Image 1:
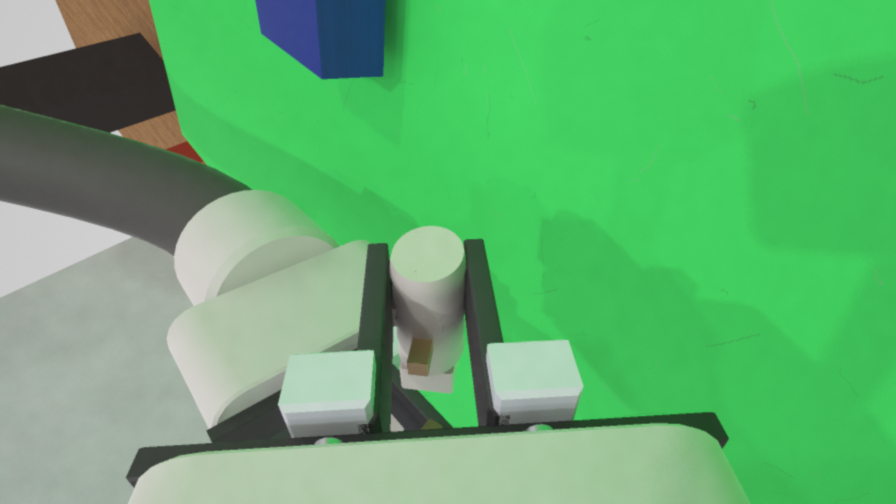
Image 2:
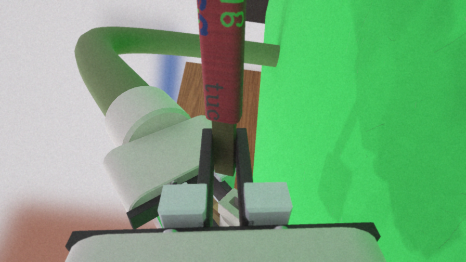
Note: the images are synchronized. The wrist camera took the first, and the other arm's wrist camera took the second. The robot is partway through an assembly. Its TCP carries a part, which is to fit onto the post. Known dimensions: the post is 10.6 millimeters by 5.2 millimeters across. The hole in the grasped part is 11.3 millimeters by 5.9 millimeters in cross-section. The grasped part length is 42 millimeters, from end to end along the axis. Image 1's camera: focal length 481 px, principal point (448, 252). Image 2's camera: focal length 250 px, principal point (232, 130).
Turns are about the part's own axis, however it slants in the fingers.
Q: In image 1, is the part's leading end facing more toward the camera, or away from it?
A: Away

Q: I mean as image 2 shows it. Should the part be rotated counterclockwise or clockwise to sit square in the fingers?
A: Clockwise

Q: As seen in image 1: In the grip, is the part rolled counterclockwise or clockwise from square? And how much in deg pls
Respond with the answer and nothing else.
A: Clockwise, 12°

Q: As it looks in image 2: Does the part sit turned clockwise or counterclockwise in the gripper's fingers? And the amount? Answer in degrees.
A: Counterclockwise, 12°
